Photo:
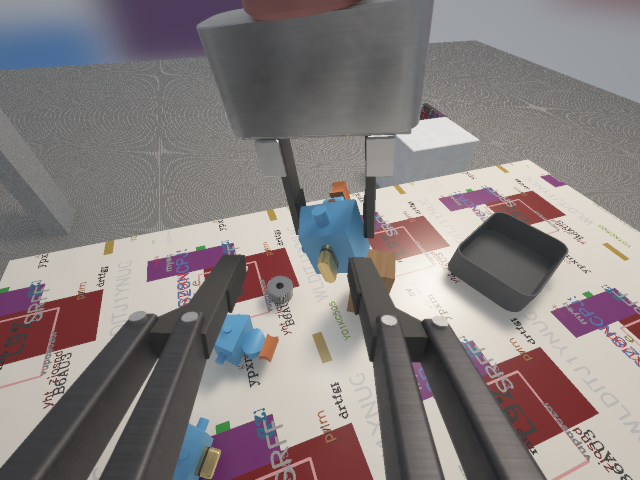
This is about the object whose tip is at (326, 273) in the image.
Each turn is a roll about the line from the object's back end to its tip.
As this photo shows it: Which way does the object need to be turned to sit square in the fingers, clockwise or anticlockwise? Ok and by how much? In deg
Clockwise, 11°
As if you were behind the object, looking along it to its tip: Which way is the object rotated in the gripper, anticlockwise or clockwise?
Clockwise
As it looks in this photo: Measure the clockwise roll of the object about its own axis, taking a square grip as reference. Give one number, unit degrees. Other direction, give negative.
-11
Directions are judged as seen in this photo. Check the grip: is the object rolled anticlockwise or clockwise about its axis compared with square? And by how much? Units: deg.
Anticlockwise, 11°
